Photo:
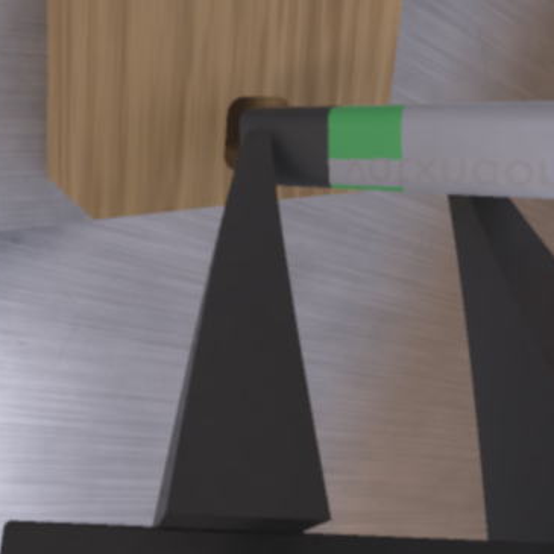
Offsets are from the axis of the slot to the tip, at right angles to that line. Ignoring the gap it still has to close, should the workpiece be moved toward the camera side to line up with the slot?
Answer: No
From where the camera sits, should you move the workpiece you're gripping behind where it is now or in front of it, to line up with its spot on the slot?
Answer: Behind
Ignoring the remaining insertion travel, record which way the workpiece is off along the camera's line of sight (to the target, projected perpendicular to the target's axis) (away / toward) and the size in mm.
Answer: Toward, 7.6 mm
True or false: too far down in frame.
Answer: True
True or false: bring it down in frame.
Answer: False
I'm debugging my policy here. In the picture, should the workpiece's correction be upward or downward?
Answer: Upward
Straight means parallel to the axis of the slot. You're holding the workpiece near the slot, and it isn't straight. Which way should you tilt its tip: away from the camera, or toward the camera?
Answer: away
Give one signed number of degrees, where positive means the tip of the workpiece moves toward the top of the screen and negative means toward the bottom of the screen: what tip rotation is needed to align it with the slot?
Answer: 18
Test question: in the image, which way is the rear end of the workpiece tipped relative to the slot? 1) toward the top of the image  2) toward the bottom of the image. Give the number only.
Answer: 1
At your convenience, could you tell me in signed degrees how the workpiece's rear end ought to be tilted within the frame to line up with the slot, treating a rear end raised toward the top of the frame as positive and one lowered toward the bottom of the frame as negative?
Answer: -18°
